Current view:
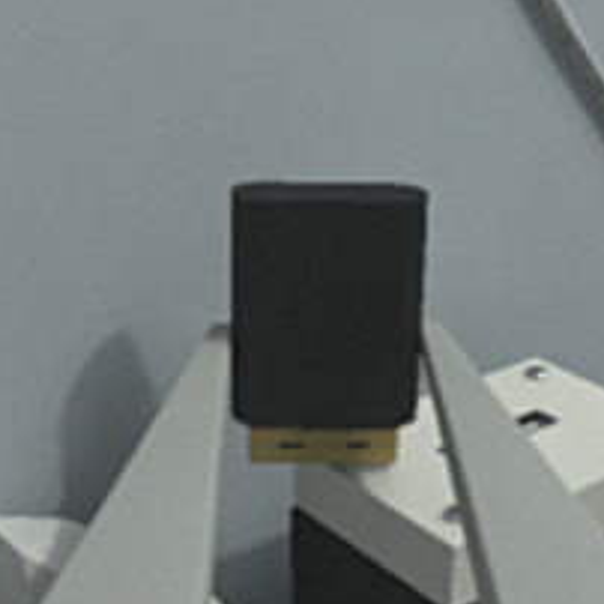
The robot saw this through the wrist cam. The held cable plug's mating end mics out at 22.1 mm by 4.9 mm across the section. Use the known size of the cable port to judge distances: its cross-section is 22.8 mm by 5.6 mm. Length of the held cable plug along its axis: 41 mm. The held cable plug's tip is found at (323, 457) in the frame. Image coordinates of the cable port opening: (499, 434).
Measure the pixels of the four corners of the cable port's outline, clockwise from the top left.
(433, 449), (537, 408), (561, 420), (457, 463)
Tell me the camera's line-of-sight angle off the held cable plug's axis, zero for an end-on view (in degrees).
63°
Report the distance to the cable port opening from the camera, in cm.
19.9 cm
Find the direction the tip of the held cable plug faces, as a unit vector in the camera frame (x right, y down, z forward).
[-0.02, 0.94, 0.33]
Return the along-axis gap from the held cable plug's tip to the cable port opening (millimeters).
1.6 mm
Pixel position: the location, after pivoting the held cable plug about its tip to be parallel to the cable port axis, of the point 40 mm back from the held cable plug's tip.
(323, 199)
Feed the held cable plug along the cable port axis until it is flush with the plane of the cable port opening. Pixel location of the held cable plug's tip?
(323, 466)
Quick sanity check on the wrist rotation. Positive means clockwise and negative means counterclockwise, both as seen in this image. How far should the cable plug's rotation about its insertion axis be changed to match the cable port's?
-35°
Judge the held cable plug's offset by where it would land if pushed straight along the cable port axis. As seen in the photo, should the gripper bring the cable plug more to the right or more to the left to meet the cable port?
It should bring it more to the right.
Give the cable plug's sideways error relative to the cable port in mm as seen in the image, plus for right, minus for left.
-26.9 mm
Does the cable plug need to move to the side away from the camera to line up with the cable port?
Yes
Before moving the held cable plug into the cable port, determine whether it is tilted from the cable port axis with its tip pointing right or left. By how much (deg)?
left, 1°
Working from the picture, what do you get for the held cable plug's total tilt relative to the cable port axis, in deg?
2°
